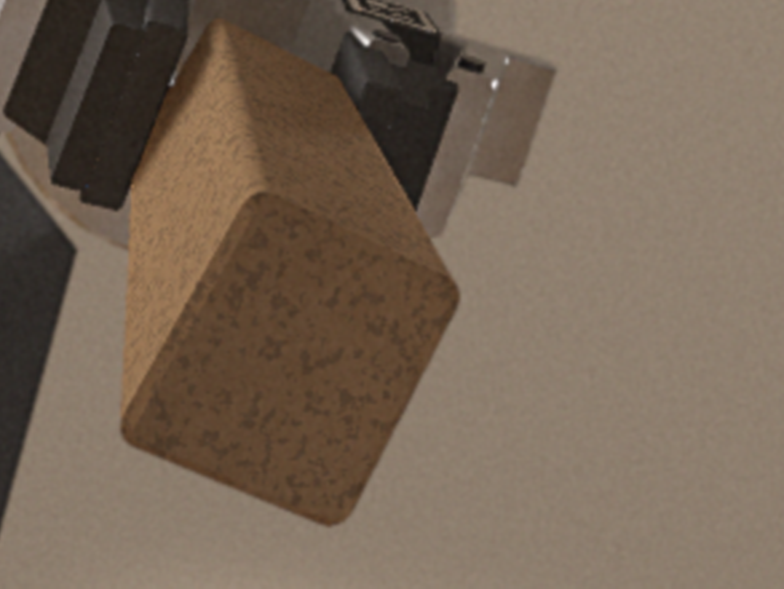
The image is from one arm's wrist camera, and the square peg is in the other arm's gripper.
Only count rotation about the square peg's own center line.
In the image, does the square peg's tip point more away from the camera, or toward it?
toward

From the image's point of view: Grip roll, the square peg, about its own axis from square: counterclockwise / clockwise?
clockwise

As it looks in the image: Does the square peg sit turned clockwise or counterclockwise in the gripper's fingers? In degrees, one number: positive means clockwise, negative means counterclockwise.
11

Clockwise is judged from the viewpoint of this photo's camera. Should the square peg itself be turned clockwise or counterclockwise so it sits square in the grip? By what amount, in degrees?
counterclockwise, 11 degrees

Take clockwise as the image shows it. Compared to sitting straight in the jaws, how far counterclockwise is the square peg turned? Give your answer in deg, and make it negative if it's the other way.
-11
